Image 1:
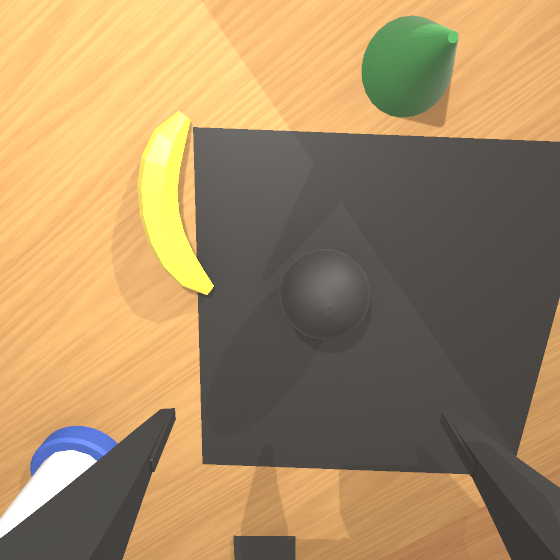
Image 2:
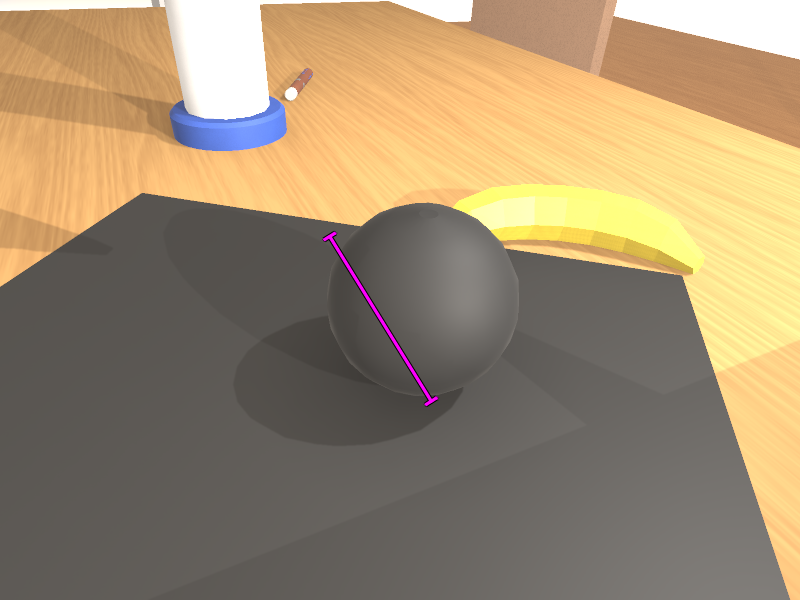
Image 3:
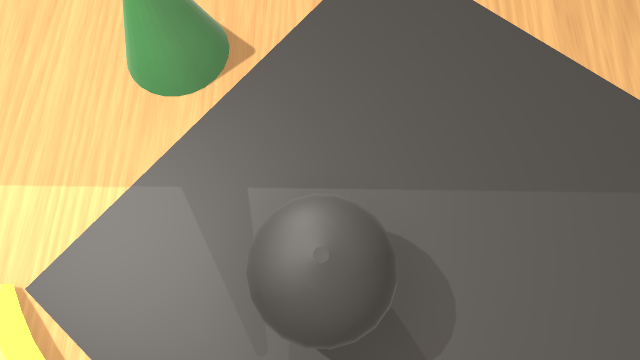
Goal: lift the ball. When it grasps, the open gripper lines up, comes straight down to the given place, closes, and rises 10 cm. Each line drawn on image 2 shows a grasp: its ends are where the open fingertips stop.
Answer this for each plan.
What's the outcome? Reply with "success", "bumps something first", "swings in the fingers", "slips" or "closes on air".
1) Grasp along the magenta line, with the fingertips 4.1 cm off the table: slips
